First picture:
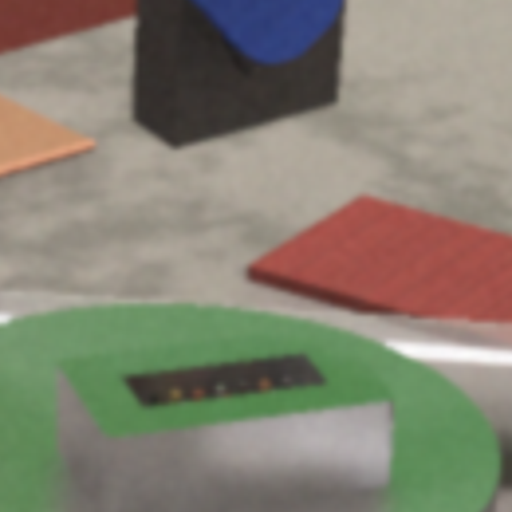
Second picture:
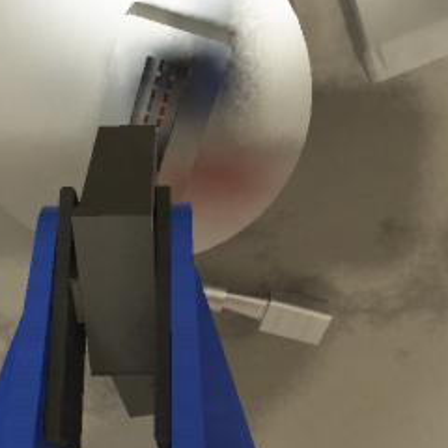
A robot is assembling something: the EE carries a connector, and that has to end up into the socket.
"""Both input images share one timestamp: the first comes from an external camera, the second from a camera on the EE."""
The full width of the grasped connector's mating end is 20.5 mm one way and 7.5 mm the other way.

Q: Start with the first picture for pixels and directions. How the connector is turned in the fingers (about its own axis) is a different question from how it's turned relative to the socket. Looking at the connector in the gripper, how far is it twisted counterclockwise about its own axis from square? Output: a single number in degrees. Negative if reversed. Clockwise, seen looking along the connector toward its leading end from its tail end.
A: 0

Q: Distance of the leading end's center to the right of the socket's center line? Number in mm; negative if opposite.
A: +0.2

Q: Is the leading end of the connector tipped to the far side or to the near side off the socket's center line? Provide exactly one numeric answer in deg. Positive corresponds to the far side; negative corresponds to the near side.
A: +4

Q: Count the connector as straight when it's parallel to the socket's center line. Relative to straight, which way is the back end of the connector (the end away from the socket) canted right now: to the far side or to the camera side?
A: Camera side

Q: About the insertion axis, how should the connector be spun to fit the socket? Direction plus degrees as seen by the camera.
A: CW 17°
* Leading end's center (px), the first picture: [235, 114]
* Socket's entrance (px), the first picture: [224, 380]
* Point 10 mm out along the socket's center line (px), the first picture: [227, 293]
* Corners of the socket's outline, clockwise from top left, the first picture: [119, 376], [304, 352], [330, 384], [142, 408]
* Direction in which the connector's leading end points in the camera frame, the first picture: [-0.04, 0.78, 0.63]
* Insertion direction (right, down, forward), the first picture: [-0.02, 0.82, 0.57]
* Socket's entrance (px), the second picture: [153, 118]
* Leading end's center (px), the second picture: [131, 193]
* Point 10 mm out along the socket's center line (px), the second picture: [146, 139]
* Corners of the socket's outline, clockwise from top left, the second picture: [147, 55], [191, 68], [158, 174], [118, 162]
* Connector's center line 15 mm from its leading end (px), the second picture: [124, 252]
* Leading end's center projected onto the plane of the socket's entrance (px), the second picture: [153, 117]
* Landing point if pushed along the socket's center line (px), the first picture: [226, 379]

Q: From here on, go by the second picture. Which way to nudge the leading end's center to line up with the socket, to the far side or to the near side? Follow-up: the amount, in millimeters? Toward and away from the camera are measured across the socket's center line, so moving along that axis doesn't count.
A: 0.2 mm to the far side

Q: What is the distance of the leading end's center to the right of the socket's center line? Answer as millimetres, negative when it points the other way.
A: 0.0
